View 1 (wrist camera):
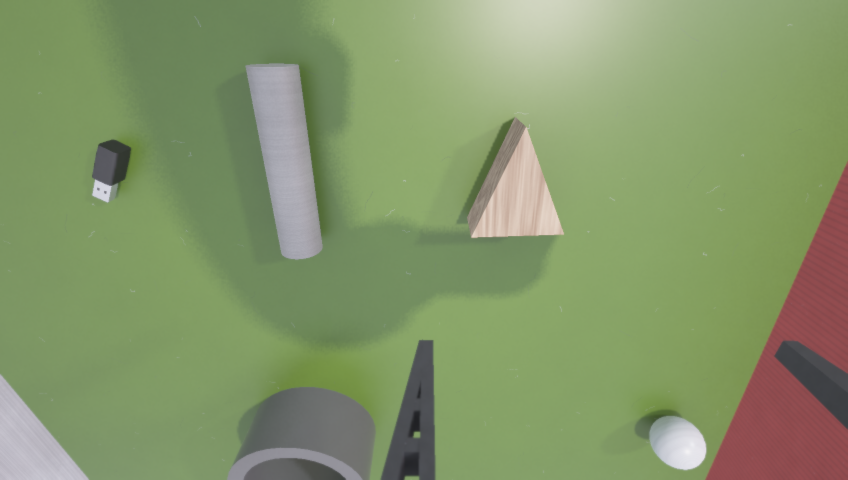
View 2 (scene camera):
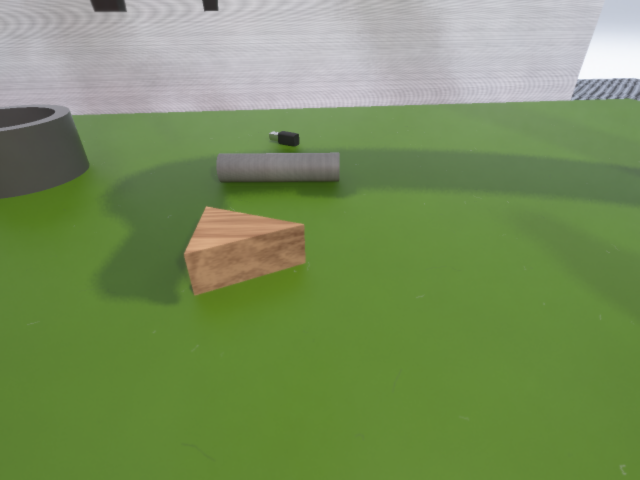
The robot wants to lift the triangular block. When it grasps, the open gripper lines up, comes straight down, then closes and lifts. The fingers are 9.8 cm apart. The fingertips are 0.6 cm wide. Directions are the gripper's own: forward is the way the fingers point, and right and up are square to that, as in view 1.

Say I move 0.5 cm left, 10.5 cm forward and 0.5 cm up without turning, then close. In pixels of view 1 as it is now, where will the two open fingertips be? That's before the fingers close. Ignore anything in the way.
(421, 195) and (610, 195)

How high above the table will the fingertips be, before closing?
1.3 cm

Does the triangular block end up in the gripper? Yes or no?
Yes

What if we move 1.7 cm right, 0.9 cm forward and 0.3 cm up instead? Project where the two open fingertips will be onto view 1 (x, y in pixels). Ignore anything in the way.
(488, 318) and (814, 319)

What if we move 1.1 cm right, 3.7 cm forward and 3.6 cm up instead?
(467, 184) and (770, 184)

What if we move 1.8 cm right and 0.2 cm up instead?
(495, 343) and (844, 344)

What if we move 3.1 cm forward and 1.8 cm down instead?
(432, 324) and (692, 325)

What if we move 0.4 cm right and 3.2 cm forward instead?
(442, 283) and (715, 283)

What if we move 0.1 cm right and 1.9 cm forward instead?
(436, 305) and (735, 306)

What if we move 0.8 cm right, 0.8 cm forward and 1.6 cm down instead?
(455, 368) and (760, 369)

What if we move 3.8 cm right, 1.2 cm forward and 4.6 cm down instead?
(534, 416) and (802, 417)
